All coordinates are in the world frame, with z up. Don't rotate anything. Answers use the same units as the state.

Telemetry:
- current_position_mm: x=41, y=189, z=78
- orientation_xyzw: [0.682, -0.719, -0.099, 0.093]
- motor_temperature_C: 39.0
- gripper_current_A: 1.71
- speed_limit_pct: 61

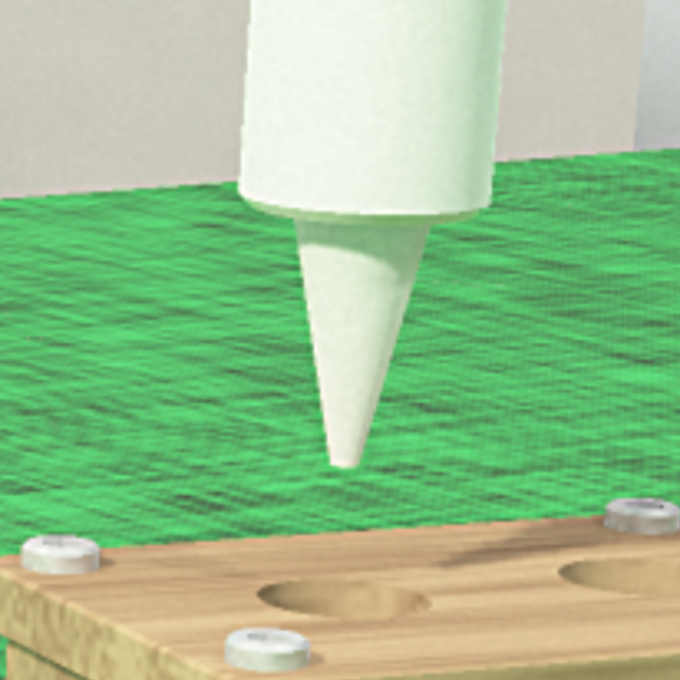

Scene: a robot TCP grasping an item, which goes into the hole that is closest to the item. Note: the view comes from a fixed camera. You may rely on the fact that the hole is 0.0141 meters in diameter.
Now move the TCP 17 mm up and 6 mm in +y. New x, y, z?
x=41, y=195, z=95
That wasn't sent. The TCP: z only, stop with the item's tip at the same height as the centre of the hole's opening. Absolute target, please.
x=41, y=189, z=67
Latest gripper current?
1.71 A
